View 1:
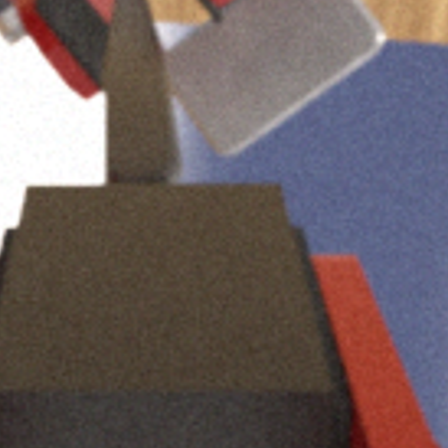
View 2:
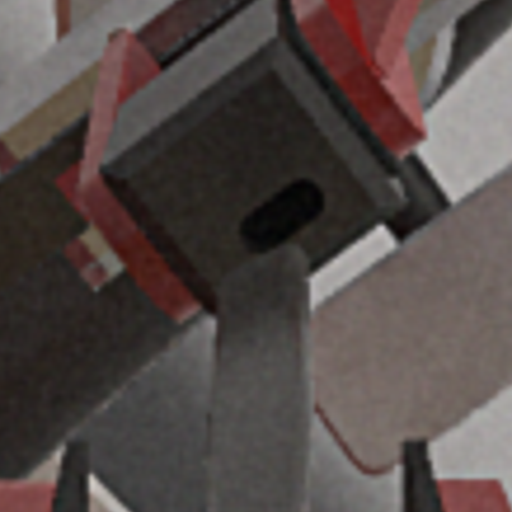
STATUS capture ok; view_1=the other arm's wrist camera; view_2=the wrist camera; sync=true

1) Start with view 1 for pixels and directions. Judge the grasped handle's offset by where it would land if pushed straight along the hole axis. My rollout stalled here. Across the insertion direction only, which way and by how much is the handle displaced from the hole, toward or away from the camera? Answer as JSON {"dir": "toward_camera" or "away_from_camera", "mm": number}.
{"dir": "away_from_camera", "mm": 1.1}
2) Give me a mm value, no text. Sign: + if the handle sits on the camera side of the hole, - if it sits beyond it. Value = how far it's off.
-1.1
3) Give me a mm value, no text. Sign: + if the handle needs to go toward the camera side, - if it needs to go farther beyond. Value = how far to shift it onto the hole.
1.1
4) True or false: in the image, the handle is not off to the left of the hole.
False
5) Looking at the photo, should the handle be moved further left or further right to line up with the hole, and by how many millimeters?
Further right, 1.7 mm
